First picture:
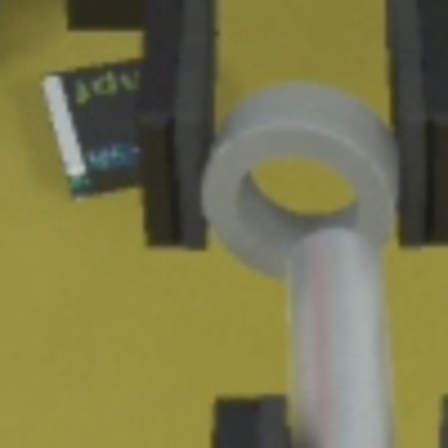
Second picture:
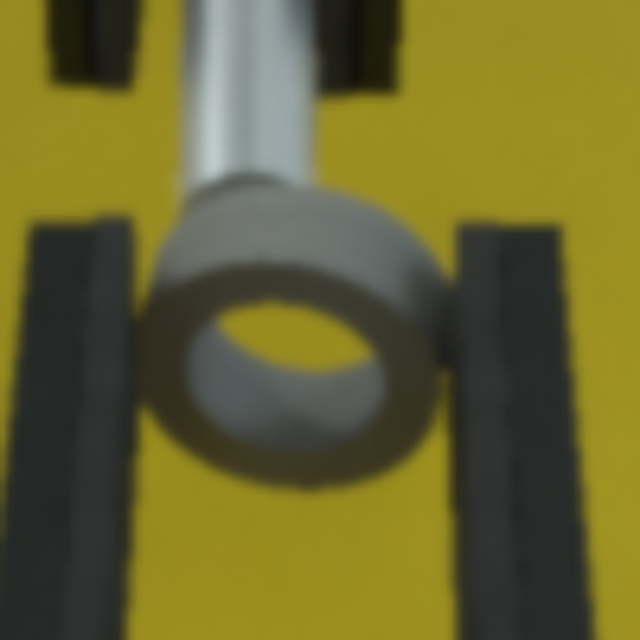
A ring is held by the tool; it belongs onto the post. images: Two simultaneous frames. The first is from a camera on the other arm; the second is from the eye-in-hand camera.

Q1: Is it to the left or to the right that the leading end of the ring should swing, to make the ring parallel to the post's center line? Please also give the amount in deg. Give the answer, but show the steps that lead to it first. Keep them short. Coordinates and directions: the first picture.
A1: Leading end at (296, 207)
10 mm back along its center line: (312, 144)
If it were straight, that would be at (294, 143)
The difference has a component of 17.6 px to the right
At about 10.79 px/mm, that's 17.6 / 10.79 = 1.6 mm
Its rear end leans asin(1.6 / 10) = 9° that way, so its leading end points to the left
Answer: 9° right
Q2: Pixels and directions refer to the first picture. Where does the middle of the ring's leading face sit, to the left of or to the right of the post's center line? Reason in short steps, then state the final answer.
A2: Leading end at (296, 207), post at (334, 268)
Gap along the axis ≈ 7.6 mm
Pushed straight on, it lands at (298, 259)
Its miss has a component of 35.7 px to the left
Scale that way ≈ 11.48 px/mm
Offset = 35.7 / 11.48 = 3.1 mm
Answer: Left
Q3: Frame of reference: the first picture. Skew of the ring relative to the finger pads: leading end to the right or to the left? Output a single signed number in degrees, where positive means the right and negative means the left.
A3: -8
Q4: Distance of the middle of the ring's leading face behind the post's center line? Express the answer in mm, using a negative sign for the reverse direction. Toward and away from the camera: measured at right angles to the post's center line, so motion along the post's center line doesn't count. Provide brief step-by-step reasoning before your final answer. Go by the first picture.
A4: The first picture: leading end at (296, 207), post at (334, 268)
The second picture: leading end at (303, 299), post at (248, 226)
Let g be the gap along the axis, d the offset away from the first picture's camera, and s the offset to the right in the first picture
s ≈ -3.1 mm
In the first picture it looks 5.6 mm out along the axis: 0.61 g - 0.79 d - 0.01 s = 5.6
In the second picture it looks 4.1 mm out along the axis: 0.65 g + 0.76 d - 0.02 s = 4.1
Solving: g = 7.6 mm, d = -1.2 mm
Answer: -1.2
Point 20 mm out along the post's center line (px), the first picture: (327, 137)
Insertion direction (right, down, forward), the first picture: [0.06, 0.70, -0.71]
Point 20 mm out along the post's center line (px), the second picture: (248, 466)
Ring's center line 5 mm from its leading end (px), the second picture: (289, 358)
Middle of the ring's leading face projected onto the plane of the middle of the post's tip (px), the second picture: (301, 213)
